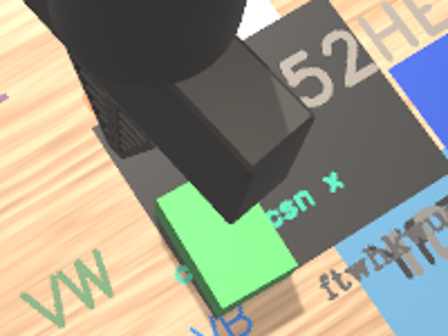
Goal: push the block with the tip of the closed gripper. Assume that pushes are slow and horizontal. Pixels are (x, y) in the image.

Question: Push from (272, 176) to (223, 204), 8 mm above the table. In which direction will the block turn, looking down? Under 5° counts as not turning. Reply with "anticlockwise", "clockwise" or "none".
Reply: anticlockwise

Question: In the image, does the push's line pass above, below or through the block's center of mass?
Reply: Above it

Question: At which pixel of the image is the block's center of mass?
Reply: (224, 237)
